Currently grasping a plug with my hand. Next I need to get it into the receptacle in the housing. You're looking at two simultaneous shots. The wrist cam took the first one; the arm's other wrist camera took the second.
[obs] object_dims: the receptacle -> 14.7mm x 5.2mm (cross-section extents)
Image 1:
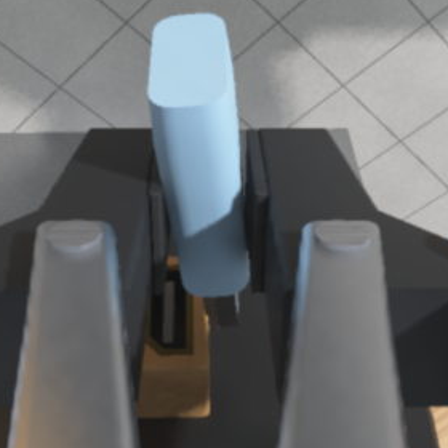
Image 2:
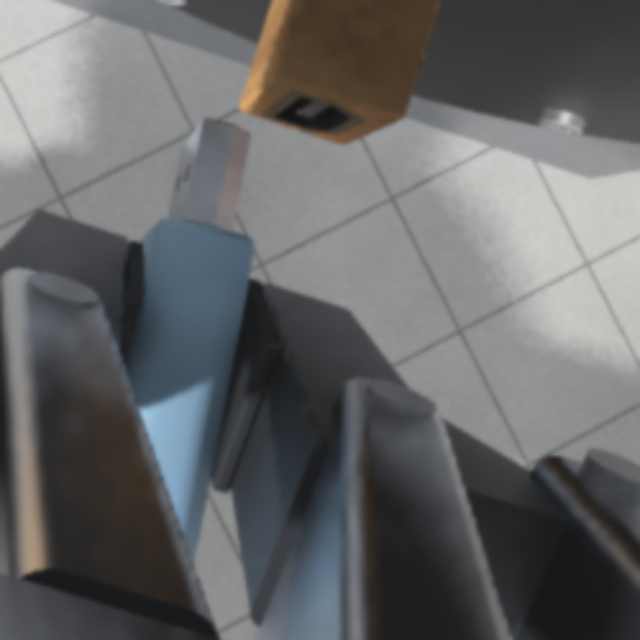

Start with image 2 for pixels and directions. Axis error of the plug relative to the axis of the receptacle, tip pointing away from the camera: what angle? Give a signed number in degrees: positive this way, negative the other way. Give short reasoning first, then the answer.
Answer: If it were straight, the plug would be seen about 82° from end-on
It's seen about 78° from end-on
Its back end leans 82 - 78 = 4° towards the camera, so its tip points away from the camera
=> 4

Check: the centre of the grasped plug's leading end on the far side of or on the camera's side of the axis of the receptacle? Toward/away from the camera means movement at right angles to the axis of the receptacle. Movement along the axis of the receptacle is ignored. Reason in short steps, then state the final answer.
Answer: Image 2: tip at [216, 137], receptacle at [313, 115]
Image 1: tip at [221, 285], receptacle at [168, 307]
Let g be the gap along the axis, d the offset away from image 2's camera, and s the offset to the right in image 2
s ≈ -7.6 mm
In image 2 it looks 4.3 mm out along the axis: 0.98 g + 0.18 d + 0.01 s = 4.3
In image 1 it looks 2.5 mm out along the axis: 0.63 g + 0.77 d - 0.04 s = 2.5
Solving: g = 4.6 mm, d = -0.9 mm
=> camera's side

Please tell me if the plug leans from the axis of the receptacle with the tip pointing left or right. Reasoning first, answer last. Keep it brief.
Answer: Tip at [216, 137]
20 mm back along its center line: [172, 359]
If it were straight, that would be at [148, 353]
The difference has a component of 25.4 px right
At about 11.5 px/mm, that's 25.4 / 11.5 = 2.2 mm
Its back end leans asin(2.2 / 20) = 6° that way, so its tip points left
=> left

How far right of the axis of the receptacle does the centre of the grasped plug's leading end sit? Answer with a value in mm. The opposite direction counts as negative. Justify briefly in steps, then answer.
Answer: Tip at [216, 137], receptacle at [313, 115]
Gap along the axis ≈ 4.6 mm
Pushed straight in, it lands at [232, 89]
Its miss has a component of 85.3 px left
Scale that way ≈ 11.19 px/mm
Offset = 85.3 / 11.19 = 7.6 mm
=> -7.6
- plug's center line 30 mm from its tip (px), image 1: [198, 126]
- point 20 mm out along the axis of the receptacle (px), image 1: [162, 206]
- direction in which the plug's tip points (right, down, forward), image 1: [0.10, 0.68, 0.72]
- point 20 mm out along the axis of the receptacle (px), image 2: [246, 329]
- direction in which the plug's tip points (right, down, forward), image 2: [0.20, -0.97, 0.16]
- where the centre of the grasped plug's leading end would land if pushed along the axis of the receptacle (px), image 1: [221, 306]
